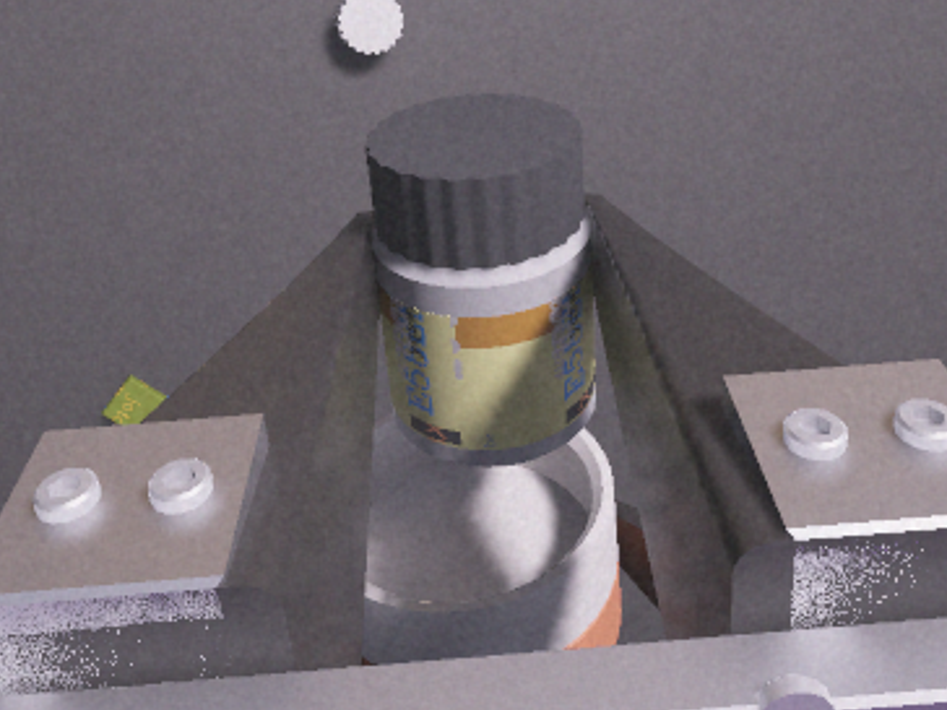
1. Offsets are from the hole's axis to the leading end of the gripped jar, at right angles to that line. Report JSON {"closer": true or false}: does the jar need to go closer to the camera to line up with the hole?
{"closer": true}
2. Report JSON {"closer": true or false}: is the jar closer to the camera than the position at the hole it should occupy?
{"closer": false}
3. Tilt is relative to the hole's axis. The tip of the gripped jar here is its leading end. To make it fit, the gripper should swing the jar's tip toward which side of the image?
Right
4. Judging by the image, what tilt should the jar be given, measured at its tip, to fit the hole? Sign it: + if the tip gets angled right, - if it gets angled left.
1.5°
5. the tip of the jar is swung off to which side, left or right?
left
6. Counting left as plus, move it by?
6.4 mm
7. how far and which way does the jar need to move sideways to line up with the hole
6.4 mm left
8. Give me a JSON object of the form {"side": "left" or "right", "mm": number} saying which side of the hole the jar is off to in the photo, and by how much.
{"side": "right", "mm": 6.4}
